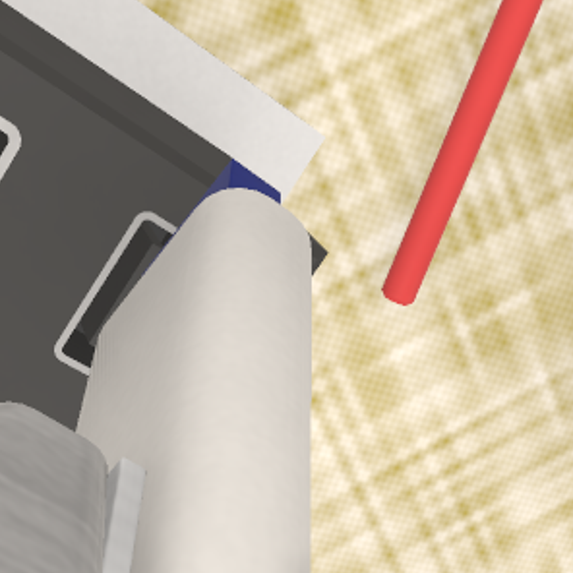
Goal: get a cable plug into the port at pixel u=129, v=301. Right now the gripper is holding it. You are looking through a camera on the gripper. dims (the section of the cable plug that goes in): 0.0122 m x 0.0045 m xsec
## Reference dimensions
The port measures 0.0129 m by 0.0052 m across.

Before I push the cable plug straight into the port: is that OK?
Not yet. Tilt the cable plug's back end 16° right and 11° toward the top of the picture, pivoting on its leading end. Move the cable plug 6 mm left and 6 mm toward the bottom of the picture. Then push it straight in.
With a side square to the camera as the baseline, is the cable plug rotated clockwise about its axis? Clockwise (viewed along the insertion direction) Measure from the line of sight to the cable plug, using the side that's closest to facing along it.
Yes
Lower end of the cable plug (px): (210, 233)
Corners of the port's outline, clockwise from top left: (144, 216), (199, 250), (114, 381), (59, 351)
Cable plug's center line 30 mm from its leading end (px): (178, 480)
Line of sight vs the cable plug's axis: 28°
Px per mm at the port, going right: 12.4
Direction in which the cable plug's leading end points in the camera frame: [0.00, -0.66, 0.75]
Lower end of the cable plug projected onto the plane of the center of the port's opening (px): (197, 217)
